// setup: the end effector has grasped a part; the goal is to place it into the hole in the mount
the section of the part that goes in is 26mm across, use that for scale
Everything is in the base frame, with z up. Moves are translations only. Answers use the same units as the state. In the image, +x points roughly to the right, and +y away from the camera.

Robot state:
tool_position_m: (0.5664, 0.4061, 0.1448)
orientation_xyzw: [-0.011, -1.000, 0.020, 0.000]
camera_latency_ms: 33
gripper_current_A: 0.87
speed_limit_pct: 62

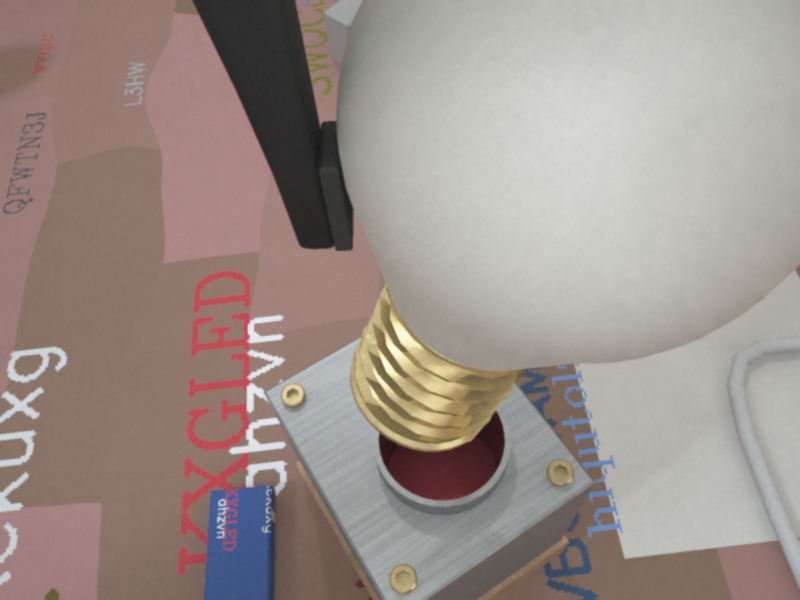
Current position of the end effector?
(0.5664, 0.4061, 0.1448)

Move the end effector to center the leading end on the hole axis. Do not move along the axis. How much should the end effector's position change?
(0.0040, 0.0023, 0.0000)

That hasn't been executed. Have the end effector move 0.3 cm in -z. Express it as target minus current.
(0.0000, 0.0000, -0.0030)
